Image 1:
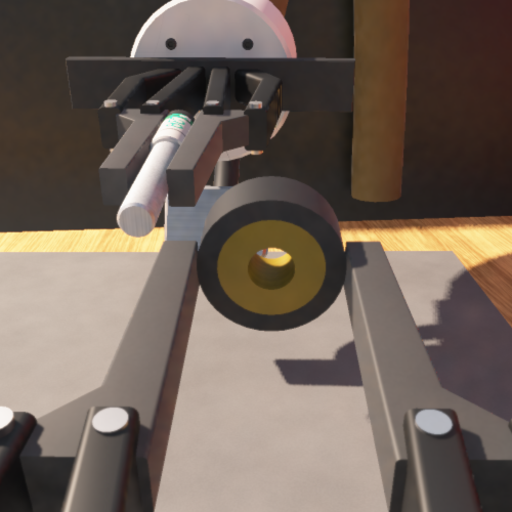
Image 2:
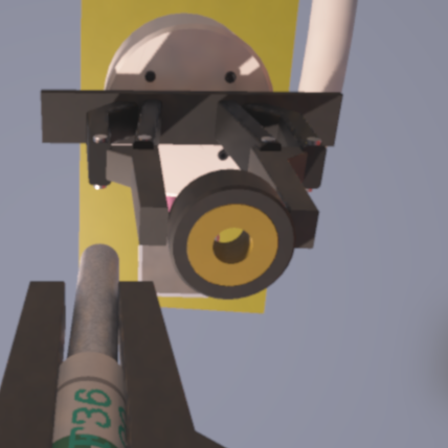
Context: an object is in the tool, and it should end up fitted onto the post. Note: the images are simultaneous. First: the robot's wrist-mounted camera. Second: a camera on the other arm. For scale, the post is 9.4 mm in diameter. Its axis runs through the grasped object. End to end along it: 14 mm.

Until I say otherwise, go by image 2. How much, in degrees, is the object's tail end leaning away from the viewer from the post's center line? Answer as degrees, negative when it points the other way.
-0.3
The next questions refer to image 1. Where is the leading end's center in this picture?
[271, 239]
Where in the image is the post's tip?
[135, 221]
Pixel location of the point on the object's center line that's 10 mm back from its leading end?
[271, 260]
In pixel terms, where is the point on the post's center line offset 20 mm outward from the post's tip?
[117, 260]
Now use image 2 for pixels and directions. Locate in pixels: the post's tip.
[100, 260]
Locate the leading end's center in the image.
[232, 246]
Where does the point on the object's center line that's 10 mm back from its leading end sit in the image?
[227, 230]
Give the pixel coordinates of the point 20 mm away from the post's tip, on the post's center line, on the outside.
[102, 229]
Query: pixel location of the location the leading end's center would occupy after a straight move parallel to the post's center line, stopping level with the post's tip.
[237, 260]
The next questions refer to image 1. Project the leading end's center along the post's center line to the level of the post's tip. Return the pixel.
[271, 223]
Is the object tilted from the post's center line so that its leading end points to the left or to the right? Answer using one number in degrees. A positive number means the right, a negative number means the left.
-0.4
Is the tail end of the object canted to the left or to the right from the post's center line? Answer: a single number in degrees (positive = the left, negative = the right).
-0.4
